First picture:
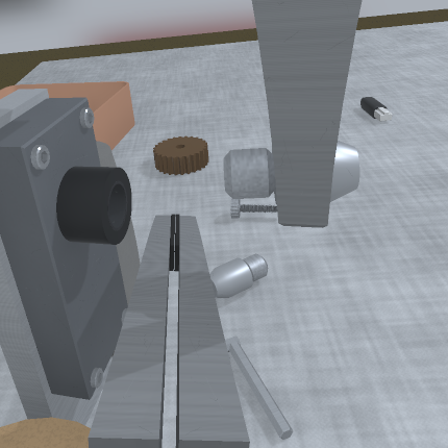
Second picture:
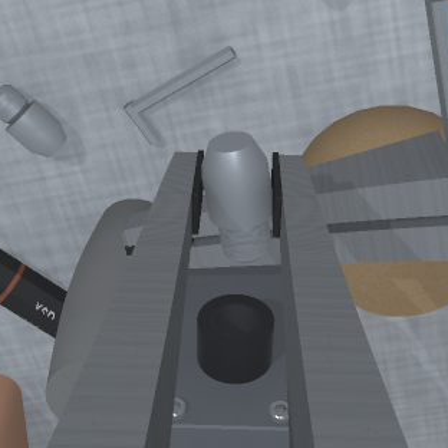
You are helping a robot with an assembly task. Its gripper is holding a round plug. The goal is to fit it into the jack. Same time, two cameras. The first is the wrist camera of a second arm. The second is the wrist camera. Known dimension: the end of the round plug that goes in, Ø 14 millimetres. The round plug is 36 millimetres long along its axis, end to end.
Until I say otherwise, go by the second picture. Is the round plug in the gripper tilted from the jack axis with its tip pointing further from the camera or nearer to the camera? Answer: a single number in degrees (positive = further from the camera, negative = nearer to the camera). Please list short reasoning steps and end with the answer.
If it were straight, the round plug would be seen about 54° from end-on
It's seen about 54° from end-on
Its rear end leans 54 - 54 = 0°
Answer: 0
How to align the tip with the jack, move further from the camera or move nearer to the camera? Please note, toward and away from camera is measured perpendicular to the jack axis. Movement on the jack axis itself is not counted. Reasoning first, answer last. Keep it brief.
The second picture: tip at (248, 252), jack at (235, 319)
The first picture: tip at (224, 174), jack at (117, 205)
Let g be the gap along the axis, d the offset away from the second picture's camera, and s the offset to the right in the second picture
s ≈ 3.0 mm
In the second picture it looks 18.4 mm out along the axis: 0.75 g + 0.66 d - 0.01 s = 18.4
In the first picture it looks -10.1 mm across the axis (down is positive): 0.86 d + 0.51 s = -10.1
Solving: g = 36.5 mm, d = -13.5 mm
Answer: Further
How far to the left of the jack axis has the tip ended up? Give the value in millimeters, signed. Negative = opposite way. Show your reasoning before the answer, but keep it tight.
Tip at (248, 252), jack at (235, 319)
Gap along the axis ≈ 36.2 mm
Pushed straight in, it lands at (244, 350)
Its miss has a component of 9.5 px to the right
Scale that way ≈ 3.19 px/mm
Offset = 9.5 / 3.19 = 3.0 mm
Answer: -3.0
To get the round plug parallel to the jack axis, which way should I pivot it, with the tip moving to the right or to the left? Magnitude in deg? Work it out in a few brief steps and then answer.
Tip at (248, 252)
30 mm back along its center line: (233, 160)
If it were straight, that would be at (251, 159)
The difference has a component of 18.0 px to the left
At about 3.74 px/mm, that's 18.0 / 3.74 = 4.8 mm
Its rear end leans asin(4.8 / 30) = 9° that way, so its tip points to the right
Answer: Left, 9 degrees
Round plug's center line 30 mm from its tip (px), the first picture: (333, 169)
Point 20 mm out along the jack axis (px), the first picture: (177, 208)
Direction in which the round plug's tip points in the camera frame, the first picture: [-0.99, 0.05, 0.13]
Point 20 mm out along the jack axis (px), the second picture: (237, 268)
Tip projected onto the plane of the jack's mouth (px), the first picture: (107, 172)
